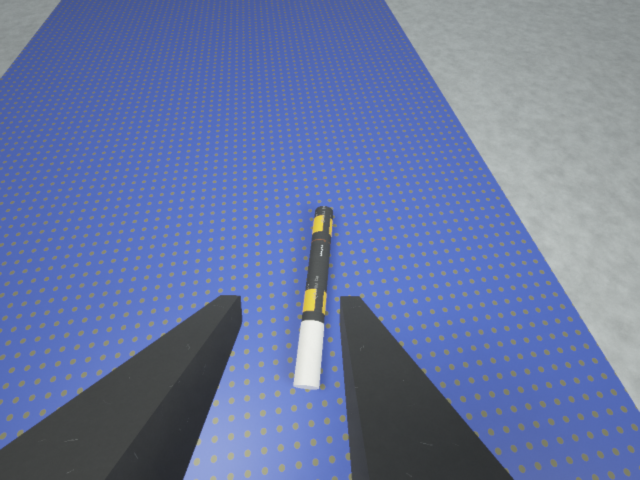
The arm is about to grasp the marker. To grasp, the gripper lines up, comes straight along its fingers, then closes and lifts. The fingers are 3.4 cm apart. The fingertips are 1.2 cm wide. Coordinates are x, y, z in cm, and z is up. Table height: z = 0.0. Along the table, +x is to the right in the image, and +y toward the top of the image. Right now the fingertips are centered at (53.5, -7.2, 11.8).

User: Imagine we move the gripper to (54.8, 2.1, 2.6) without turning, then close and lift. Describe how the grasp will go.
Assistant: The fingers miss it, and close on air.

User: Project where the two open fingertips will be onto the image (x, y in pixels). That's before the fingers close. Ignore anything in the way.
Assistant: (301, 234) and (346, 235)

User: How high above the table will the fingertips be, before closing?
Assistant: 2.6 cm
